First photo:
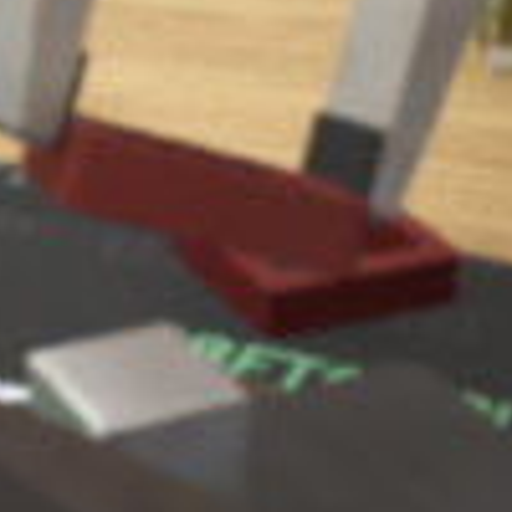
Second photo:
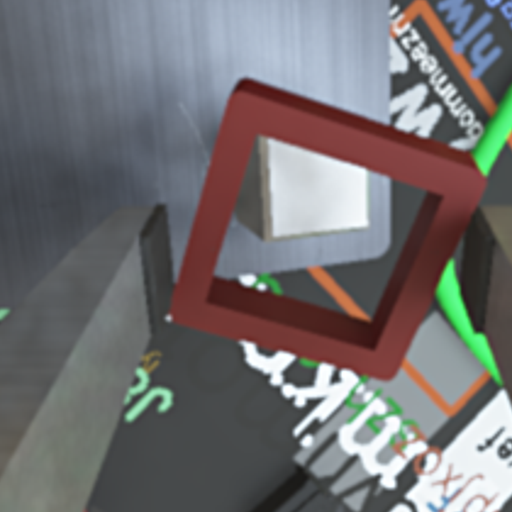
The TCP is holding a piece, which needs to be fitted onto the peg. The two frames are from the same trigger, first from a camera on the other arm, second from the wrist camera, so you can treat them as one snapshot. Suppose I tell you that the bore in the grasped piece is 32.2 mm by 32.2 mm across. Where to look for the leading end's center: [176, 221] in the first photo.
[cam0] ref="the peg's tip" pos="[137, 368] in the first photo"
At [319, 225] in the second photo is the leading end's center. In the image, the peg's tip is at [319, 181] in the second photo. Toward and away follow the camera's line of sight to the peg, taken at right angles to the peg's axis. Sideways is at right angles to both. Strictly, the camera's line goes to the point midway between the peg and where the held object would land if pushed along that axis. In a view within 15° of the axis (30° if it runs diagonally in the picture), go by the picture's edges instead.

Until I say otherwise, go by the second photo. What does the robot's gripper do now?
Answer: Tilt the piece's back end 19 deg toward the top of the picture and 14 deg away from the viewer, pivoting on its leading end. Roll it 19 deg anticlockwise, as seen from its back end. Shift the piece 7.8 mm toward the top of the picture and 4.8 mm away from the viewer. Then guide it straight on.

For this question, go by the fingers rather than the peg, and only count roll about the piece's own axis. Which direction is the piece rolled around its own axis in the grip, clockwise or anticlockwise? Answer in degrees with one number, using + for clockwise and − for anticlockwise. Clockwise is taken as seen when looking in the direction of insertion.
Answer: 19
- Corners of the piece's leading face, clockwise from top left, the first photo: [15, 167], [276, 233], [355, 282], [55, 207]
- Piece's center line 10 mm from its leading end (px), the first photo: [193, 156]
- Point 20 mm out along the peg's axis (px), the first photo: [141, 246]
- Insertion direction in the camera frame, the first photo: [-0.04, 0.93, 0.36]
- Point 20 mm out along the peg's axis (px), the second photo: [357, 197]
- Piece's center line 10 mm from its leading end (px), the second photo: [320, 248]
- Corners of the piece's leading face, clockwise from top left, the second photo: [237, 73], [477, 154], [387, 352], [176, 291]
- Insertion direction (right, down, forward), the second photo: [-0.36, -0.26, 0.90]
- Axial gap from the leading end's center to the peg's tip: 20.6 mm
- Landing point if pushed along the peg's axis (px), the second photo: [284, 205]
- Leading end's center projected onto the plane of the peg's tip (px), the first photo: [171, 344]

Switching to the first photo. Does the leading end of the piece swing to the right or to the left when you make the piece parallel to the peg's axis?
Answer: Right

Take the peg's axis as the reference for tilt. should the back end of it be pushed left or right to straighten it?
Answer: left
